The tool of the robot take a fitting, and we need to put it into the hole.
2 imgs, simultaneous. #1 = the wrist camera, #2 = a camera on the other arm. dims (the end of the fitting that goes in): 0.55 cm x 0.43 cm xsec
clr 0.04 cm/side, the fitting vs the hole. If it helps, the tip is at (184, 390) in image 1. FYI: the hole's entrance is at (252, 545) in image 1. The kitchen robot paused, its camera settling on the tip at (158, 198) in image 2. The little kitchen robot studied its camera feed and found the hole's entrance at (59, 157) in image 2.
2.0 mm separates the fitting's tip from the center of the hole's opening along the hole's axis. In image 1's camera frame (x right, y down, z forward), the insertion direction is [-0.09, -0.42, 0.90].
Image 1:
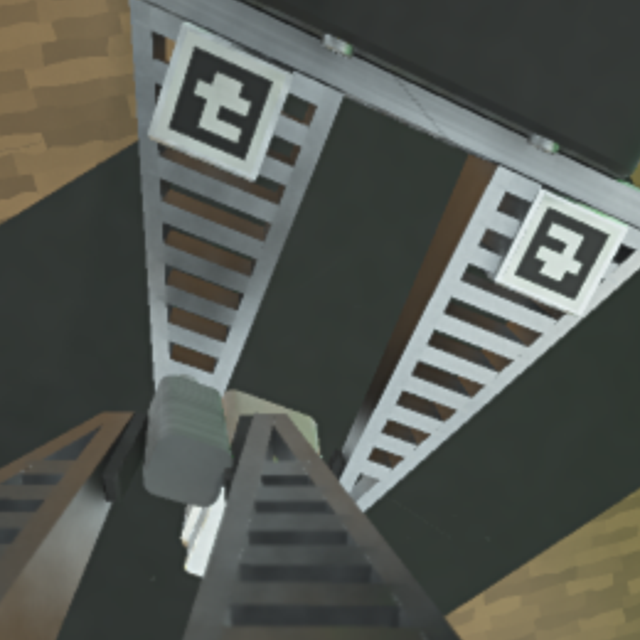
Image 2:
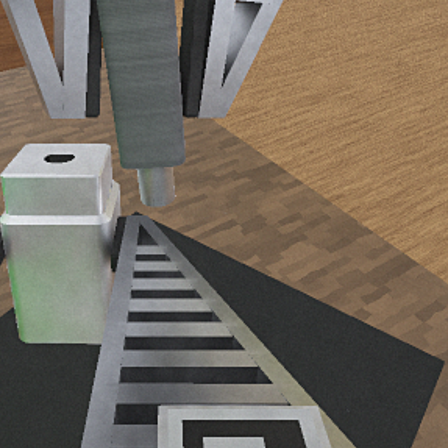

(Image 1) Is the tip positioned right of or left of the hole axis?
left
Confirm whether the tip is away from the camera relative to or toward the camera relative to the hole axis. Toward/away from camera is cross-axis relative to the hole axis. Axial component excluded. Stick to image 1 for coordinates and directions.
toward
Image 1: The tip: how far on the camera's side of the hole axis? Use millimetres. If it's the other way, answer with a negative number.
29.3
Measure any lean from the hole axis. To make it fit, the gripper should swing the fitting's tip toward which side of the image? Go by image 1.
Right
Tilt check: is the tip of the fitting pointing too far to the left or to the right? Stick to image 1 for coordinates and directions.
left
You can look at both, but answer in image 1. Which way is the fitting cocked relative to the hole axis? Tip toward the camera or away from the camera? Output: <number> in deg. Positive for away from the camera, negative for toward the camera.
4
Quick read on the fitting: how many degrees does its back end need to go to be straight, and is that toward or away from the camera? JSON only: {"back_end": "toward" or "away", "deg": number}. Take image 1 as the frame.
{"back_end": "away", "deg": 4}
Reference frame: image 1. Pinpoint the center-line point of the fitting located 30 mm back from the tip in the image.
(188, 471)
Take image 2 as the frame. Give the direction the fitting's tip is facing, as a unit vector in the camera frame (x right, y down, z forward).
[0.09, 0.85, 0.53]
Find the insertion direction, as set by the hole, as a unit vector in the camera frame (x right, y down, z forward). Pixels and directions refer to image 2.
[0.00, 0.89, 0.45]
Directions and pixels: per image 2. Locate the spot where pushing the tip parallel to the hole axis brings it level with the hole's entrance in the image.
(158, 210)
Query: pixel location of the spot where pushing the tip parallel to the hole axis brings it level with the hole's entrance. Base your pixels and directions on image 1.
(185, 385)
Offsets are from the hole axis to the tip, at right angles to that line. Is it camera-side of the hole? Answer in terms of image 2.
Yes.
